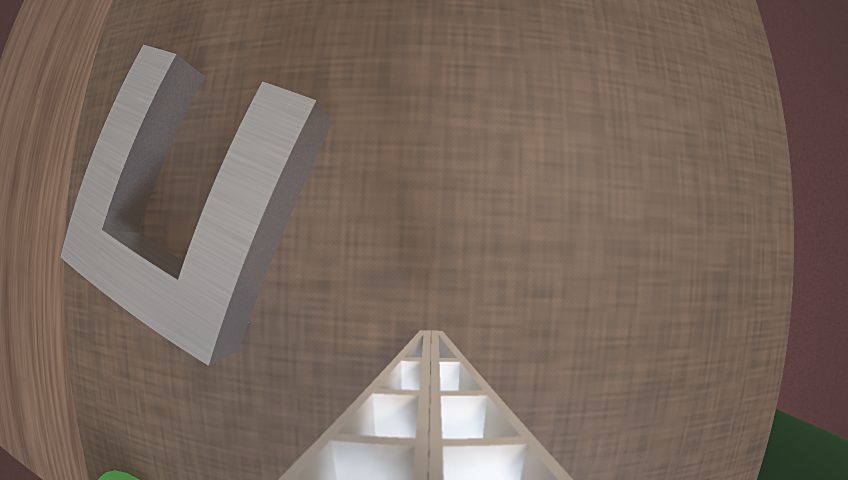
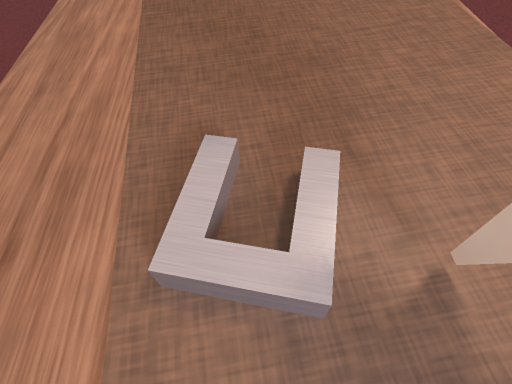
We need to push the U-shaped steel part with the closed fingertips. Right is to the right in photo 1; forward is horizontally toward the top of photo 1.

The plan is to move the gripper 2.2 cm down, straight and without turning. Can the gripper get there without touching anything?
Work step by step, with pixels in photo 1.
Path of the gripper's tip: (430, 340) to (431, 328)
Height above the table: 1.5 cm to -0.8 cm
After 1.5 cm, a finger hits the table at (437, 340).
Answer: No.

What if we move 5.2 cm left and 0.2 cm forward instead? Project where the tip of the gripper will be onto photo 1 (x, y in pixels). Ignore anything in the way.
(289, 330)

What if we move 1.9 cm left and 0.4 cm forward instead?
(378, 328)
